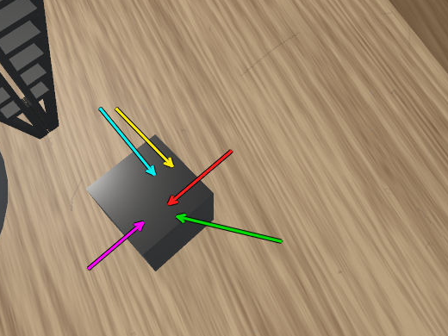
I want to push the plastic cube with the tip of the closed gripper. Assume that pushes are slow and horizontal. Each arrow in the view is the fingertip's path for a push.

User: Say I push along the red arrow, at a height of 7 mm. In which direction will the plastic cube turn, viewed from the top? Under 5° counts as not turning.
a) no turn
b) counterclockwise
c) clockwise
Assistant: a
